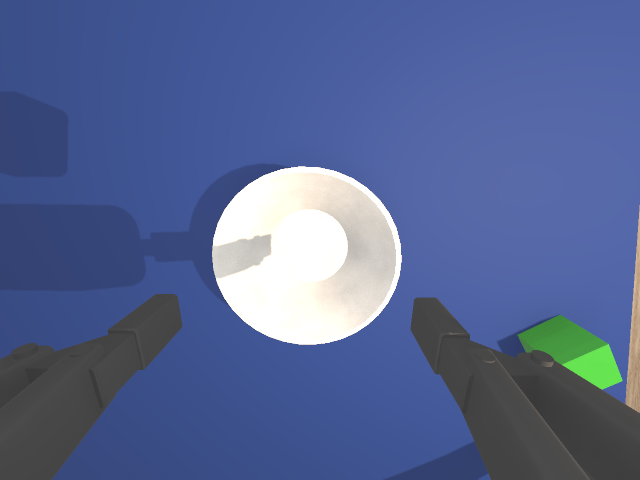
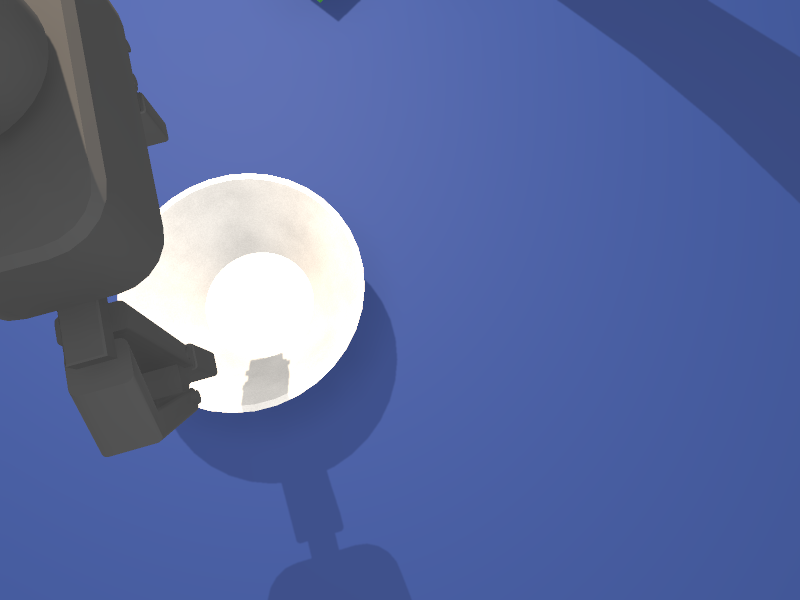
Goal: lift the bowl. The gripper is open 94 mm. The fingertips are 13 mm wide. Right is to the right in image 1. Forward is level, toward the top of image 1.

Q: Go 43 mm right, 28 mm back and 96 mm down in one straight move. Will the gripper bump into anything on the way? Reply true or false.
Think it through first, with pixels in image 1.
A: Path of the gripper's tip: [295, 312] to [362, 277]
Height above the table: 119 mm to 23 mm
Nothing is in the way.
Answer: false
